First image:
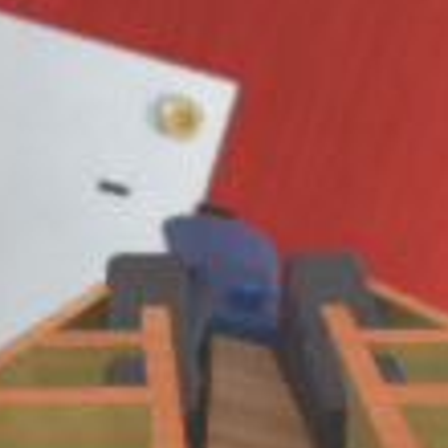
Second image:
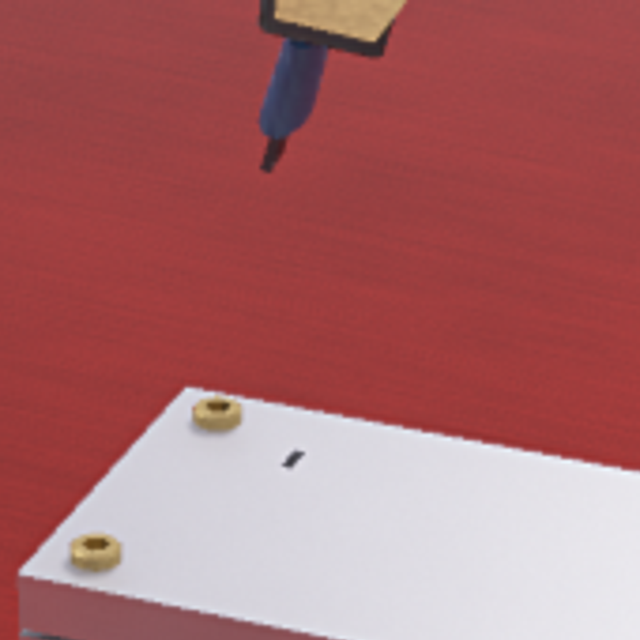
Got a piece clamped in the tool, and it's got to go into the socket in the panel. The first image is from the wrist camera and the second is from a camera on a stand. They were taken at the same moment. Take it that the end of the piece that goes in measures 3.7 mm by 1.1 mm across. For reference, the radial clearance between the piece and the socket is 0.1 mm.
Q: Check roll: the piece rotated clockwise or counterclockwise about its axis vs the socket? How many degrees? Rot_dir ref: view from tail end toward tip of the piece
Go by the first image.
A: Unclear from this view: somewhere between 7° clockwise and 24° counterclockwise. I'd look again from closer, or from another side.
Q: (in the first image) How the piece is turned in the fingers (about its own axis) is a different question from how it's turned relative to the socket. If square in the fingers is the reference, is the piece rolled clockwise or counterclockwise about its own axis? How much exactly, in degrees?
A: Unclear from this view: probably between 43° clockwise and 12° clockwise. I'd look again from closer, or from another side.
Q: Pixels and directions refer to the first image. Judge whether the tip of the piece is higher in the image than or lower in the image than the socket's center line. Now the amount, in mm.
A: higher, 2.9 mm
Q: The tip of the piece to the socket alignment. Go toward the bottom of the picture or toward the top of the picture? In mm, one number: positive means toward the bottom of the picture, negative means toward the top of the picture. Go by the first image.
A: 2.9
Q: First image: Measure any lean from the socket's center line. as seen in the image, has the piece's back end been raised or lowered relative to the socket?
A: it's been lowered.
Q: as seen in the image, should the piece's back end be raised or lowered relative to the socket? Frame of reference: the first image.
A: it should be raised.
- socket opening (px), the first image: [114, 188]
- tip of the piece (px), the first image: [212, 210]
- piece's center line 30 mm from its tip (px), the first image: [240, 375]
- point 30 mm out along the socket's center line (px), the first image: [189, 242]
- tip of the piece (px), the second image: [271, 162]
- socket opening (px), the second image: [293, 459]
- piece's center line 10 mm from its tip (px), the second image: [296, 77]
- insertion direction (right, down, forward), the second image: [-0.02, 0.84, 0.54]
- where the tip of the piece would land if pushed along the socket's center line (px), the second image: [264, 446]
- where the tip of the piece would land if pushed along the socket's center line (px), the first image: [134, 163]
